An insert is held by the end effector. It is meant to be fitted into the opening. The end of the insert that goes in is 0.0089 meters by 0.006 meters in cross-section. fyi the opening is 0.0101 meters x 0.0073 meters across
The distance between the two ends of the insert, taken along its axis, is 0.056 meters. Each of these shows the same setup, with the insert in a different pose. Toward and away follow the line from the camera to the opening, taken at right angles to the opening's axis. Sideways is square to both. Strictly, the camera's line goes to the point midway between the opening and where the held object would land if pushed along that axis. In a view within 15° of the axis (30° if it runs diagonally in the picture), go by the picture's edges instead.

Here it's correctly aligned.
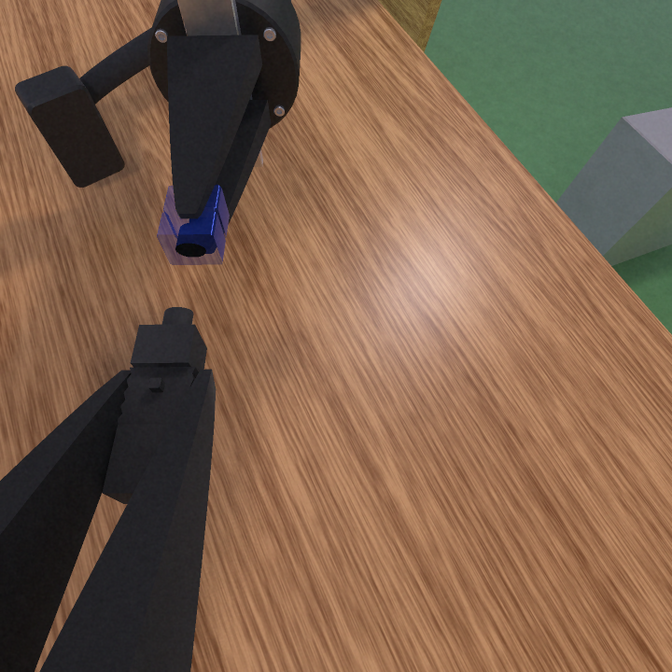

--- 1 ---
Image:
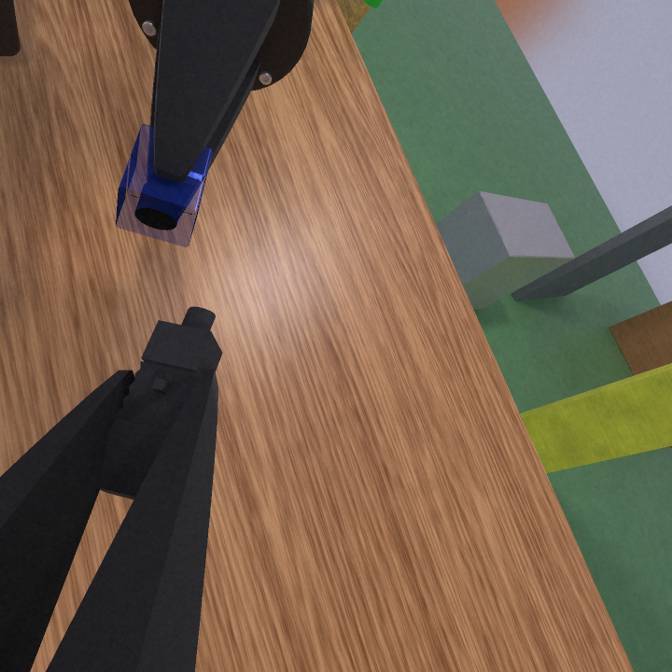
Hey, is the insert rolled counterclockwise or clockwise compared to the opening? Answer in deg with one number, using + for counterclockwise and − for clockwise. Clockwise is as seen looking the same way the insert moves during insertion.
+25
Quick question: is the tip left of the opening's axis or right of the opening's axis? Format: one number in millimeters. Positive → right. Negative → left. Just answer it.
+17.4
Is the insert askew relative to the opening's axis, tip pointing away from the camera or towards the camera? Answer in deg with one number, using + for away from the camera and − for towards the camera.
-6
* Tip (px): x=202, y=312
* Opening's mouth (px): x=155, y=219
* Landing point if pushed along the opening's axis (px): x=205, y=297

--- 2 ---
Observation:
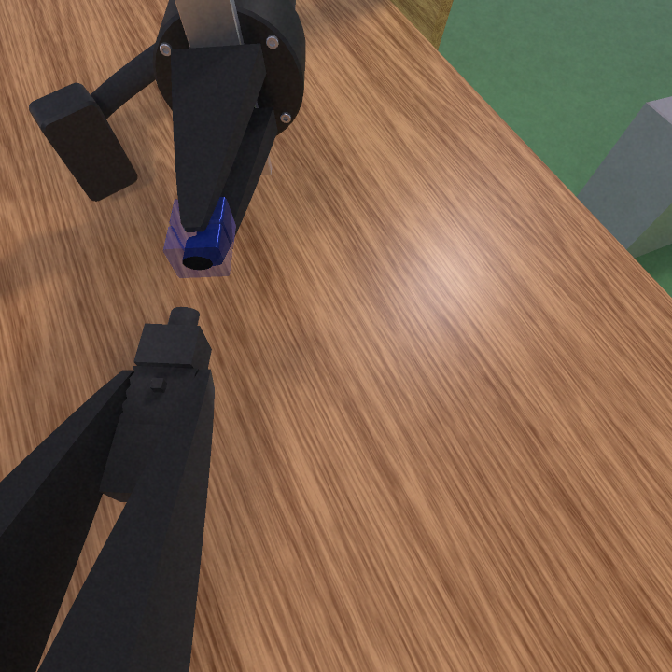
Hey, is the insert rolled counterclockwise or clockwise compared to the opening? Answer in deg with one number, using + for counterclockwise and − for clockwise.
-3
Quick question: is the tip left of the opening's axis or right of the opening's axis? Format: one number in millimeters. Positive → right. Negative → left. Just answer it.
-1.0
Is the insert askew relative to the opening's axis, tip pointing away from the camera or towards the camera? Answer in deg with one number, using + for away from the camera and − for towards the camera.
-1
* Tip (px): x=185, y=311
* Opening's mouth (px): x=197, y=263
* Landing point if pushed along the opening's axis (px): x=195, y=258

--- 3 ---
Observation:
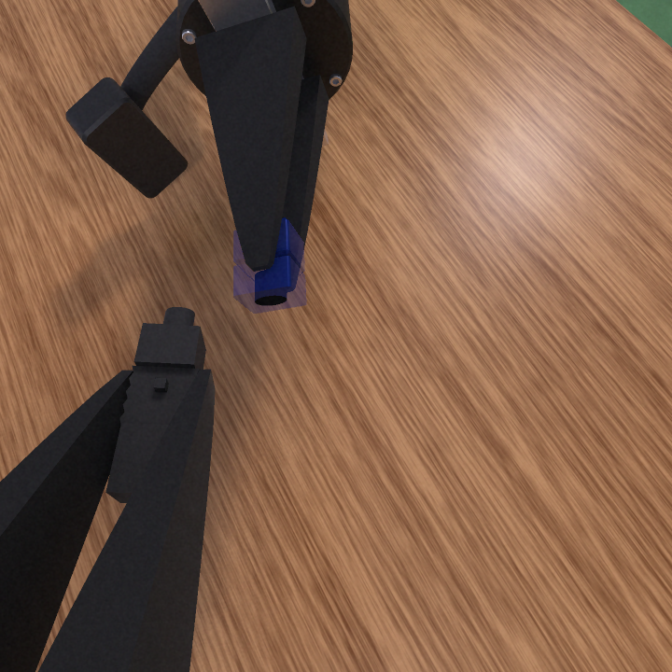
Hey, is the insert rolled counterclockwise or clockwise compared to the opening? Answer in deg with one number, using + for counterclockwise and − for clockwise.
-22
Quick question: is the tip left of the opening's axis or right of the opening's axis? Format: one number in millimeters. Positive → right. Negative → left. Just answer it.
-26.9
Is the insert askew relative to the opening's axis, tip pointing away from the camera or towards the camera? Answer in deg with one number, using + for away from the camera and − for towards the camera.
+10
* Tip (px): x=180, y=312
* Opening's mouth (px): x=271, y=300
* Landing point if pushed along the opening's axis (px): x=180, y=309

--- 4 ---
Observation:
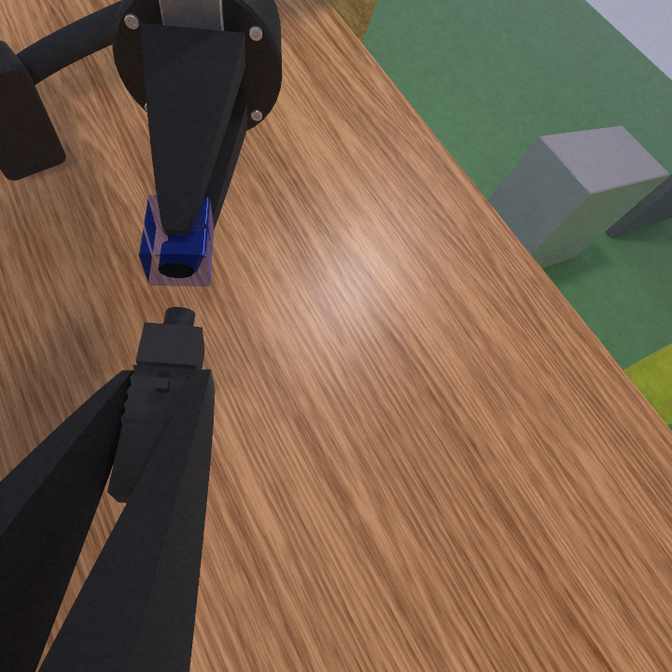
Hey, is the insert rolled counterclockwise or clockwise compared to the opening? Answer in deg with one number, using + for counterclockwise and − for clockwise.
-3
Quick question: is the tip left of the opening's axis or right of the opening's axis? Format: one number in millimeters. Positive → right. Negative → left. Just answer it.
+2.6
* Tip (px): x=180, y=312
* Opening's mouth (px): x=176, y=270
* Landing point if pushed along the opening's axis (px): x=182, y=292

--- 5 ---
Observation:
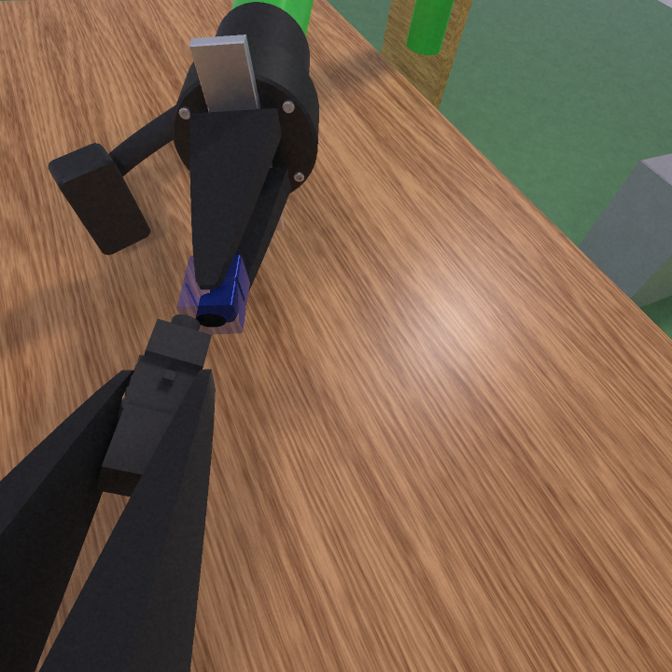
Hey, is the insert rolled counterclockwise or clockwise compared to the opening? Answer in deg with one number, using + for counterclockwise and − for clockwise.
-29
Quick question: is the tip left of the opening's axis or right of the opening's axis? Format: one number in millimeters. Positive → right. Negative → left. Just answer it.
-7.3
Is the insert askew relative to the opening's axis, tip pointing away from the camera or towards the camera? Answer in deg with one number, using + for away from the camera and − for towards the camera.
+8
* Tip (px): x=186, y=321
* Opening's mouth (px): x=210, y=320
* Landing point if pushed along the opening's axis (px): x=188, y=312

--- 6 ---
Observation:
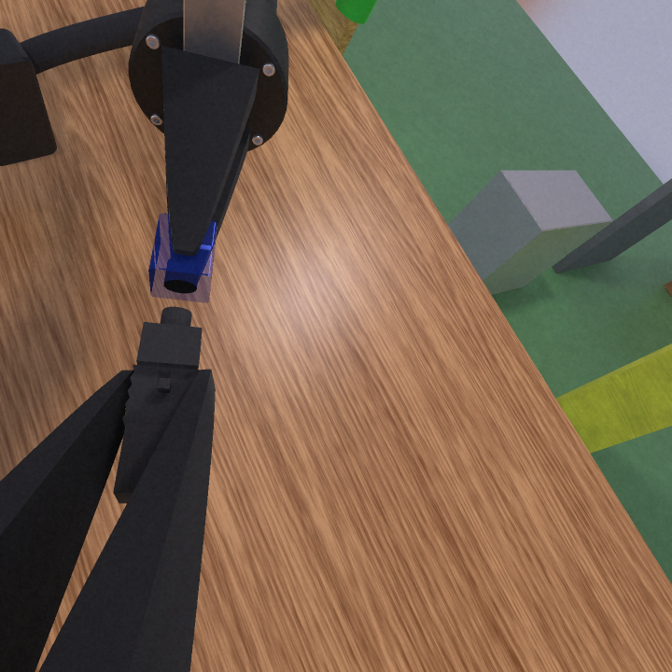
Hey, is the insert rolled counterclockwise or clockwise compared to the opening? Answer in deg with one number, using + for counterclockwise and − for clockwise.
0
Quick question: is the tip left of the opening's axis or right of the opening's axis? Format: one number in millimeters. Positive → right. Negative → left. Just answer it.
+0.2
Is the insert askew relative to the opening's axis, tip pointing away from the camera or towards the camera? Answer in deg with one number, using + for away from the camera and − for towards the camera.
0
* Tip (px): x=177, y=311
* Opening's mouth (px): x=180, y=286
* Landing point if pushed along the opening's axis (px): x=180, y=287
